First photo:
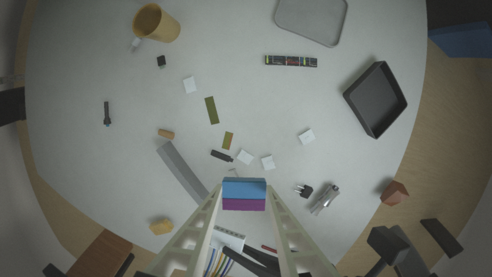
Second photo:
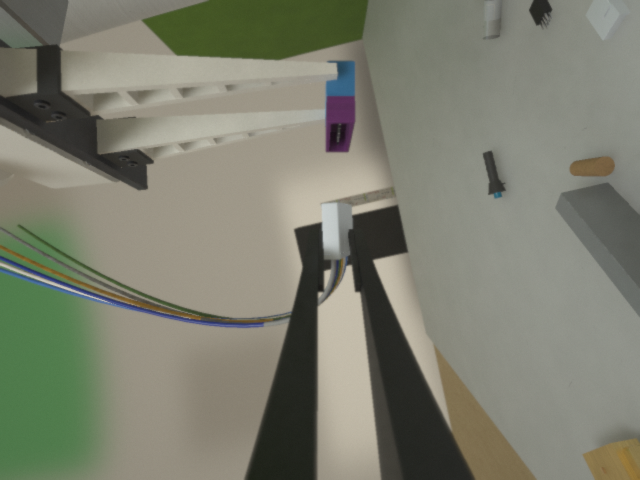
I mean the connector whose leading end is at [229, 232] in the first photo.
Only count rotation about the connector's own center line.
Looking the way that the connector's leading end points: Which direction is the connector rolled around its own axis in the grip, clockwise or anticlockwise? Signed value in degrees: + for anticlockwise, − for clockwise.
16
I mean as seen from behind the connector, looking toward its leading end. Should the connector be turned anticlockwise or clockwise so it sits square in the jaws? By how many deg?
Clockwise, 16°
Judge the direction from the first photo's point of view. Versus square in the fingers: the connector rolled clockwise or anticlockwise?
Clockwise
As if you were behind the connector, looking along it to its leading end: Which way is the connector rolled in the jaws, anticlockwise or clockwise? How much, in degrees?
Anticlockwise, 16°
